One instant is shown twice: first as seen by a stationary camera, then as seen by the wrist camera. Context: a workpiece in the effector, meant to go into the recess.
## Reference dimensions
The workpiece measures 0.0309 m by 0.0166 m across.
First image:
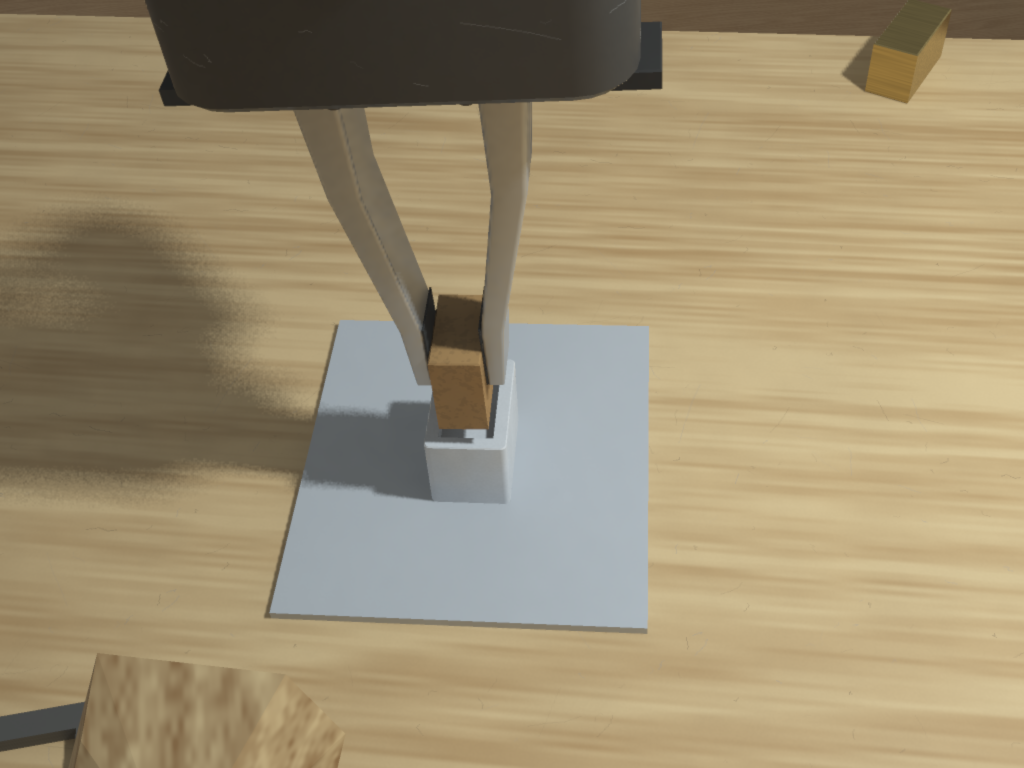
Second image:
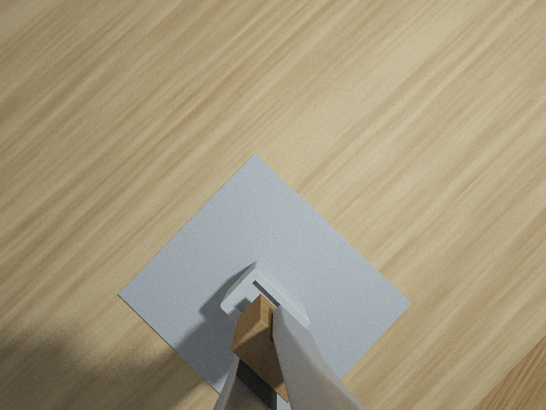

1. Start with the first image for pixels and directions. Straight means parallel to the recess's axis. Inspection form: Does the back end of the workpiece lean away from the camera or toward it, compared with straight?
The back end leans 2° toward the camera.
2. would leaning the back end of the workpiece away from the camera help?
yes
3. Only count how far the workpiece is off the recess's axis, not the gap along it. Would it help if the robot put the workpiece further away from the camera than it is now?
Yes
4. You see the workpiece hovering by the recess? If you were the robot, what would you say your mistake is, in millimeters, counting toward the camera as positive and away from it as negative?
+4.2 mm
